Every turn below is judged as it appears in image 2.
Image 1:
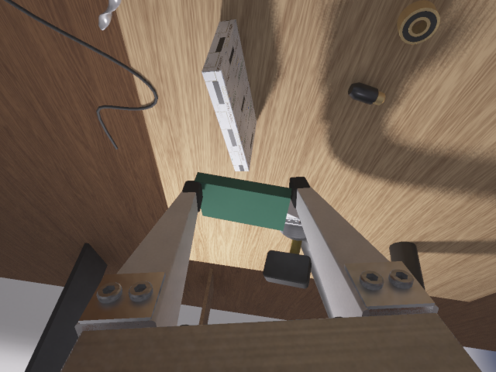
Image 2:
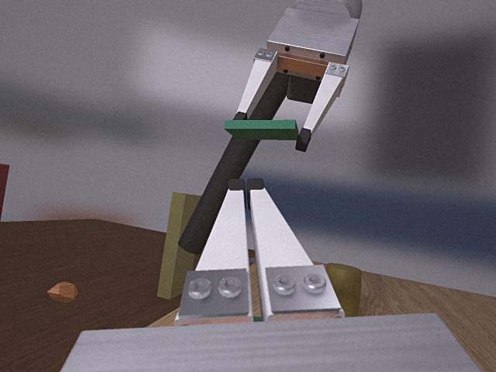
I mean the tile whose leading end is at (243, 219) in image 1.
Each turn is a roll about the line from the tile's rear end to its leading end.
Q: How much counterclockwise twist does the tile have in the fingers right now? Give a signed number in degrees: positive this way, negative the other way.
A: 15
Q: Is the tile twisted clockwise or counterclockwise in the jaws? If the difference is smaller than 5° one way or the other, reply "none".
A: Counterclockwise
